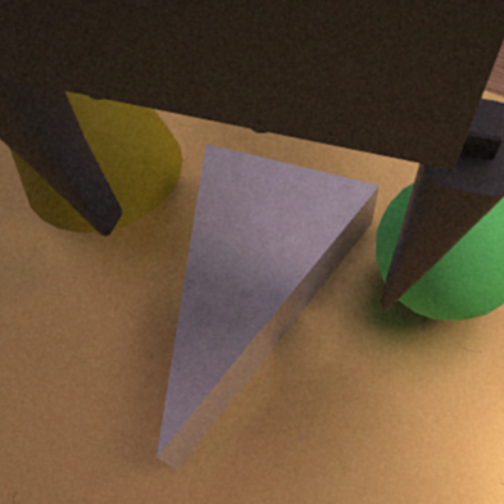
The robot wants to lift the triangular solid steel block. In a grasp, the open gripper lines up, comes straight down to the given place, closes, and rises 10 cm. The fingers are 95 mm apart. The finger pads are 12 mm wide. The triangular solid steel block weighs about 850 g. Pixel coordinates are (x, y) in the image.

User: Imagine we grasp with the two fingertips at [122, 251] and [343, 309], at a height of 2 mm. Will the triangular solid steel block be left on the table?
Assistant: No
